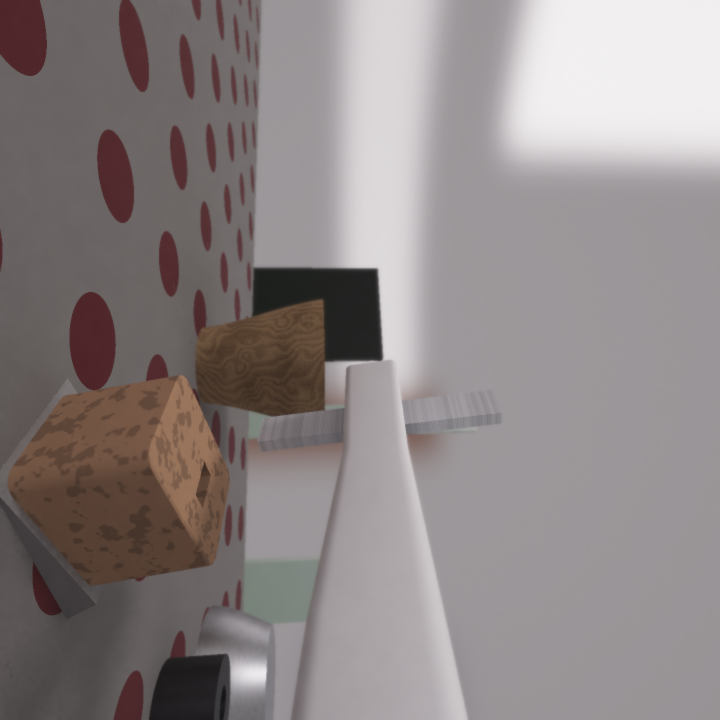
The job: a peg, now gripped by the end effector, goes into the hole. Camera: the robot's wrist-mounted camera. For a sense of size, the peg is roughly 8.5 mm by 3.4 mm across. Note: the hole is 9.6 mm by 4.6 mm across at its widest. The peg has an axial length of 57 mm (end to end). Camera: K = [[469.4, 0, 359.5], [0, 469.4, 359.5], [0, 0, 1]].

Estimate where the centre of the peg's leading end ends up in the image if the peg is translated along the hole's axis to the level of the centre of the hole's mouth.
(213, 443)
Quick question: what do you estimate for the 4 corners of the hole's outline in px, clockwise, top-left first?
(204, 461), (210, 475), (202, 508), (195, 494)
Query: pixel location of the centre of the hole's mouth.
(203, 484)
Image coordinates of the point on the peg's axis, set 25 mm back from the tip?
(363, 422)
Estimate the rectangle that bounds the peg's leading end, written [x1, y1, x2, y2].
[257, 417, 266, 451]
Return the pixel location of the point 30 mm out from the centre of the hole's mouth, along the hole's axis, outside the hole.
(335, 461)
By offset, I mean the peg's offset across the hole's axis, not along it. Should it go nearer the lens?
Yes
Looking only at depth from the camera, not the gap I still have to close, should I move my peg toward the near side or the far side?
Toward the near side.
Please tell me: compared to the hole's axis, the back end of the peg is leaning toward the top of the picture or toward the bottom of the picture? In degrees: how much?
3° down
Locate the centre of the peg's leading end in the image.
(262, 434)
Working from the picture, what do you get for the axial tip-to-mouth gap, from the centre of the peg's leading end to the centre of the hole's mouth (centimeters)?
1.2
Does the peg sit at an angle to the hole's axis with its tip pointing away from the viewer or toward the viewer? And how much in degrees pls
3° away
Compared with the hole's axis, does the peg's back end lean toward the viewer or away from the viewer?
Toward
